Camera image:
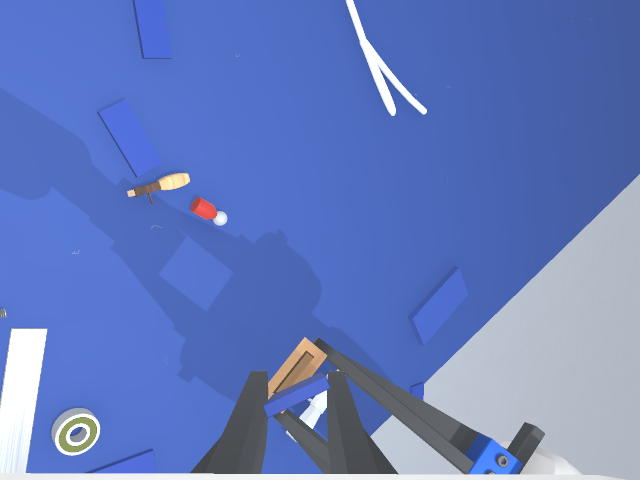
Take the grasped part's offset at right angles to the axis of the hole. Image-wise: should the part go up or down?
Up
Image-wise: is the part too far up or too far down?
Too far down
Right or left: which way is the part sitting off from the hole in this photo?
right
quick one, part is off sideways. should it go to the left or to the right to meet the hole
to the left
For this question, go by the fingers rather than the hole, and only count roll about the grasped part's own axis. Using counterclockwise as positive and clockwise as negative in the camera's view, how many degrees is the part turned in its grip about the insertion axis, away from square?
+25°
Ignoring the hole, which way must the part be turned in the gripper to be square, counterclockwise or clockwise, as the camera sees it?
It must be turned clockwise in the gripper.
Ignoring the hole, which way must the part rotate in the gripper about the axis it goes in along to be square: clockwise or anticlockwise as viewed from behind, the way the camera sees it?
clockwise
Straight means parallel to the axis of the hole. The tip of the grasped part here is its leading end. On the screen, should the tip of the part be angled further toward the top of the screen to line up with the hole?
No
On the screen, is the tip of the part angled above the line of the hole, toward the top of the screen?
Yes
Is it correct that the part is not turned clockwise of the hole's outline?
No
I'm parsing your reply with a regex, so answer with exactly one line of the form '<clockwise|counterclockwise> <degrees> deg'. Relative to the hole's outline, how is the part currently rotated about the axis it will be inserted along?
clockwise 27 deg
